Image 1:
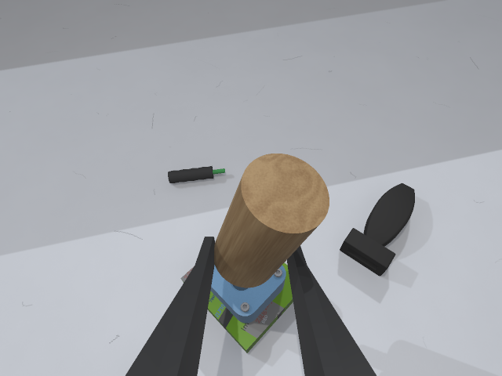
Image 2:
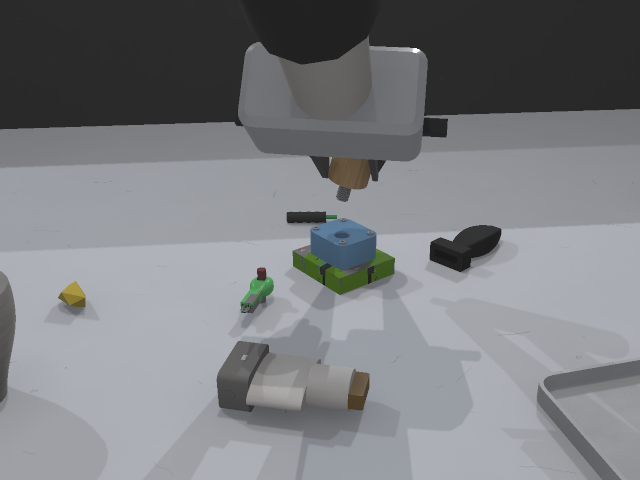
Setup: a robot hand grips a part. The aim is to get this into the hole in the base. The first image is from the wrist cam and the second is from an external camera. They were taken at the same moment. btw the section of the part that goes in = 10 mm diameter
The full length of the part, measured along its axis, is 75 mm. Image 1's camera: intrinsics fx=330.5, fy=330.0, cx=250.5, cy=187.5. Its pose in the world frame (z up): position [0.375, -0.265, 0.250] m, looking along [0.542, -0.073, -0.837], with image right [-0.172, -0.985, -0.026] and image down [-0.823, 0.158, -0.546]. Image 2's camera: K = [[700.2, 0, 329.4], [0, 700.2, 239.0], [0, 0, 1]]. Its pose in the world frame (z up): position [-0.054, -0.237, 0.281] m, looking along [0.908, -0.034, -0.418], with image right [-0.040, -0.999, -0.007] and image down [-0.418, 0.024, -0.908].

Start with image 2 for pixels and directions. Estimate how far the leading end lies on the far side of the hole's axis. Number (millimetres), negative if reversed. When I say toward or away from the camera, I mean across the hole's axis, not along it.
-2.0

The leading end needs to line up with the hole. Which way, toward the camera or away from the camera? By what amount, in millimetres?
2.0 mm away

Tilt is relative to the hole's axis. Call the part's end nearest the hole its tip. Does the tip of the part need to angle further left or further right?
Further right

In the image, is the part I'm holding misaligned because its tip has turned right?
No

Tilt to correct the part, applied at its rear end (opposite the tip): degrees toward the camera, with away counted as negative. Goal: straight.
-3°

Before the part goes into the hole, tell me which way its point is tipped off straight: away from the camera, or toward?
Away
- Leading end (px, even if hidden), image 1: [238, 265]
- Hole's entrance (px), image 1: [241, 280]
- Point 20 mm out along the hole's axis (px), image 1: [239, 268]
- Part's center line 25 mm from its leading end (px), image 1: [250, 247]
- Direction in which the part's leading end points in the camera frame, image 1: [-0.23, 0.51, 0.83]
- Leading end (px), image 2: [341, 198]
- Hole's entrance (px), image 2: [342, 234]
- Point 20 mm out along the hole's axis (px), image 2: [342, 210]
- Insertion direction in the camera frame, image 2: [0.01, 0.91, 0.42]
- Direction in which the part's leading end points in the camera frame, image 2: [-0.25, 0.86, 0.46]
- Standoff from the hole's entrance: 30.3 mm
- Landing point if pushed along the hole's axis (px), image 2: [341, 235]
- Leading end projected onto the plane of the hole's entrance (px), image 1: [241, 283]

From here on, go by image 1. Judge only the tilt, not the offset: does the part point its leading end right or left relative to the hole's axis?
Left

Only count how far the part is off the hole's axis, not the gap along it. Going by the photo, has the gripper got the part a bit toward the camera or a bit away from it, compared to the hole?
A bit toward the camera, 2.0 mm.

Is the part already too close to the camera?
Yes
